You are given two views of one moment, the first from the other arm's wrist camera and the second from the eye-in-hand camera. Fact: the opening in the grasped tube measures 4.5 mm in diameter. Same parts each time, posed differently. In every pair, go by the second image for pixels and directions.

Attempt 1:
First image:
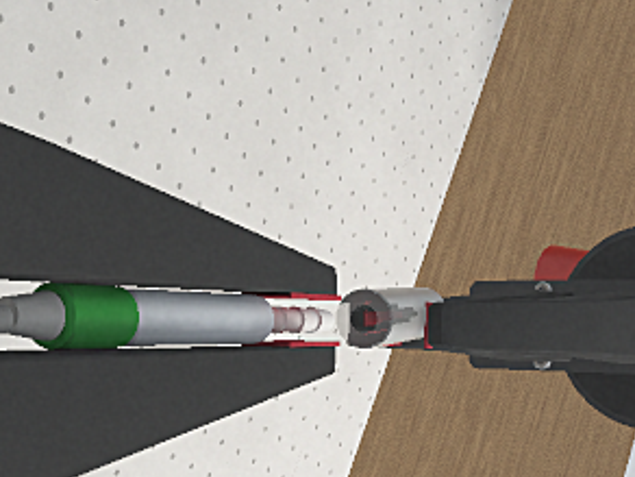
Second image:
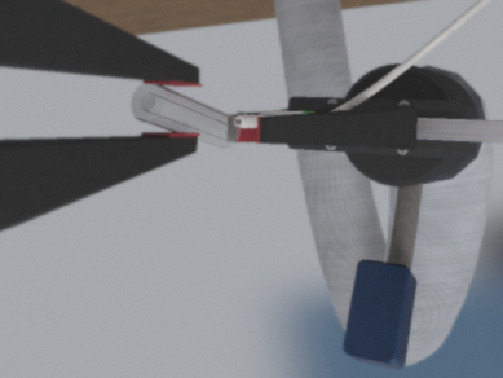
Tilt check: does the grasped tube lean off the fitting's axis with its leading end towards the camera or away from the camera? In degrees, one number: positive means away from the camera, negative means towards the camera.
-2
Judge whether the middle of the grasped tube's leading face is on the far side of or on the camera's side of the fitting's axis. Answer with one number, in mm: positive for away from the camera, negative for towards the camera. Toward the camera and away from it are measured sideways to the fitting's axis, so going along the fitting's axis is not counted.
+1
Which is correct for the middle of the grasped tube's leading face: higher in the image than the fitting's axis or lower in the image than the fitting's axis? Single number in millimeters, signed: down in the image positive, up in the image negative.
+3
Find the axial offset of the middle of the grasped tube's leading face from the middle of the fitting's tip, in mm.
7 mm

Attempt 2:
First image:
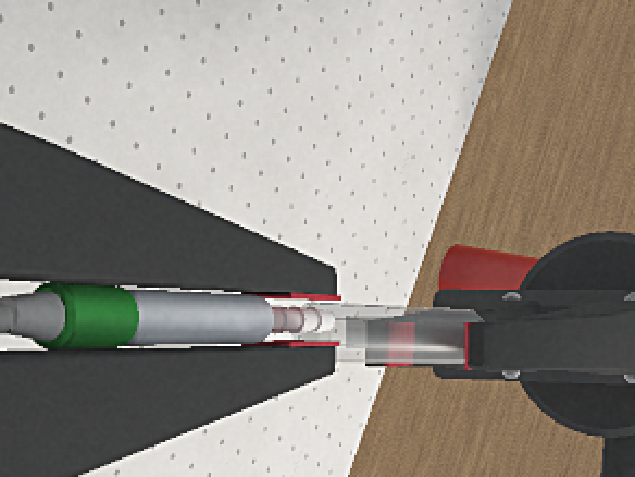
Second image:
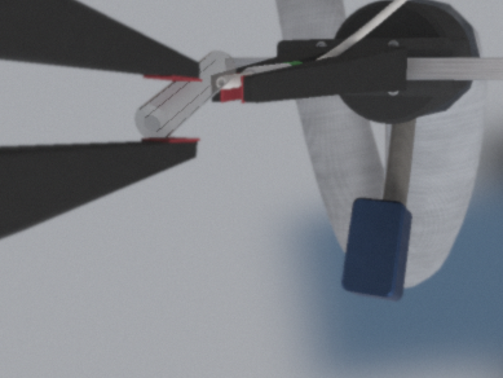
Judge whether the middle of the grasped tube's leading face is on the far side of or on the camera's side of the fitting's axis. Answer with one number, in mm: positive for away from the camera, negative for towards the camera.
-2
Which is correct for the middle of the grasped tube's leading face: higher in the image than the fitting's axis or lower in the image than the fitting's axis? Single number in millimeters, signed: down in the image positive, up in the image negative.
-5
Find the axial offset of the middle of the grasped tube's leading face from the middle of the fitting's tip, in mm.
4 mm

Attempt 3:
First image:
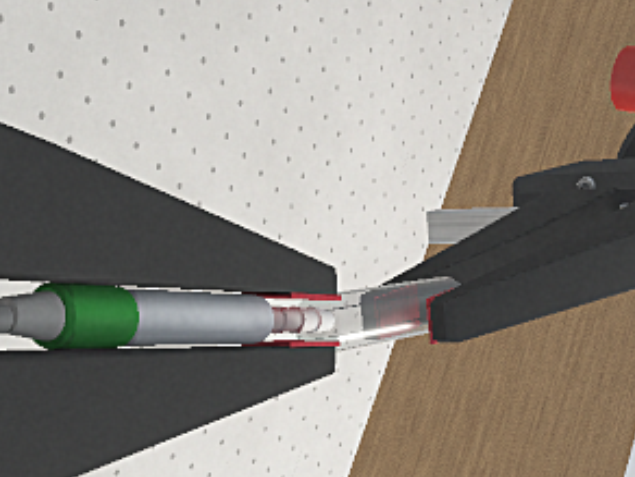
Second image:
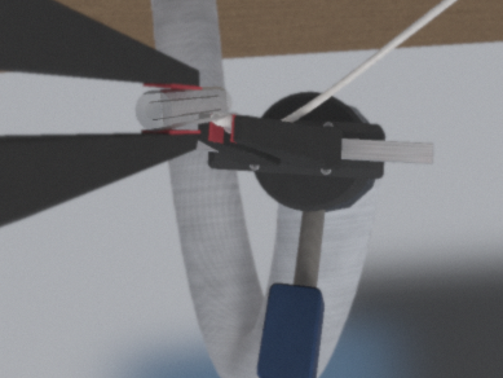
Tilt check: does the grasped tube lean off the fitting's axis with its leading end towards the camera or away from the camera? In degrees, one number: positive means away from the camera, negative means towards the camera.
-4
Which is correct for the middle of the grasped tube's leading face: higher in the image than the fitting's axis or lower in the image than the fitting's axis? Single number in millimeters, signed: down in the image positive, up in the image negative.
-4
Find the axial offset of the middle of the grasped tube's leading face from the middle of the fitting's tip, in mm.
3 mm

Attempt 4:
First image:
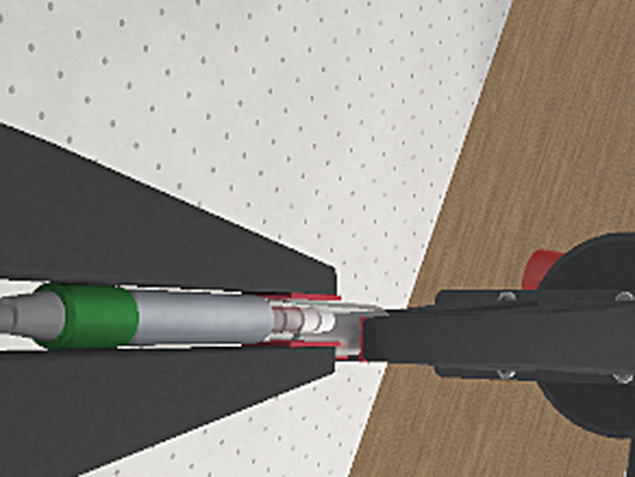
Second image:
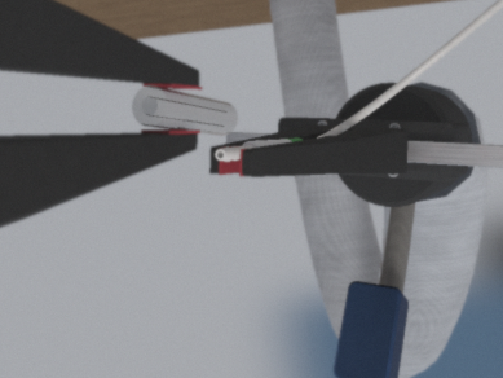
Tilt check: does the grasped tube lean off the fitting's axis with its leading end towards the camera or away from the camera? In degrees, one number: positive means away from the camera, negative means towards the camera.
+1
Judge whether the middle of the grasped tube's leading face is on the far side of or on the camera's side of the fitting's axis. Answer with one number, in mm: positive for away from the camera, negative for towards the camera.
-2
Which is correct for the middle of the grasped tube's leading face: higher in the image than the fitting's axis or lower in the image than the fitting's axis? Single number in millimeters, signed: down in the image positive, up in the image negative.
-10
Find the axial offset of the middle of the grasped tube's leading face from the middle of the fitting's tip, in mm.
1 mm

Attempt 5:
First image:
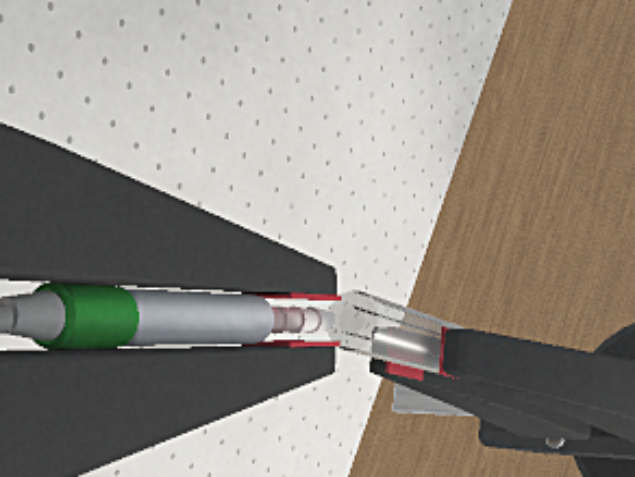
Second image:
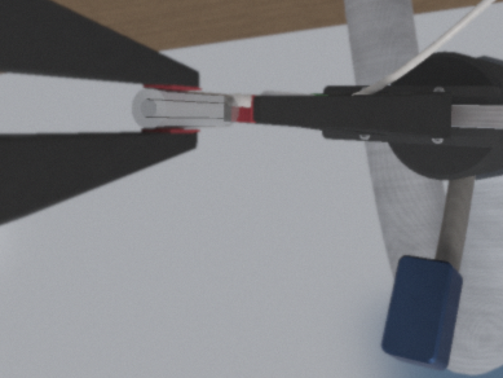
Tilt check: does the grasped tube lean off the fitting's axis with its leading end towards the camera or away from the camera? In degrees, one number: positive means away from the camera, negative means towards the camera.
+8
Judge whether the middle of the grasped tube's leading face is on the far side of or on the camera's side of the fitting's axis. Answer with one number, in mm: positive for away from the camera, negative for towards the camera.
0
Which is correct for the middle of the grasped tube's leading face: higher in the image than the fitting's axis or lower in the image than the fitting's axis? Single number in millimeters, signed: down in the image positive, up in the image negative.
+3
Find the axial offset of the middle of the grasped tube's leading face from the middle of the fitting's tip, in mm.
2 mm
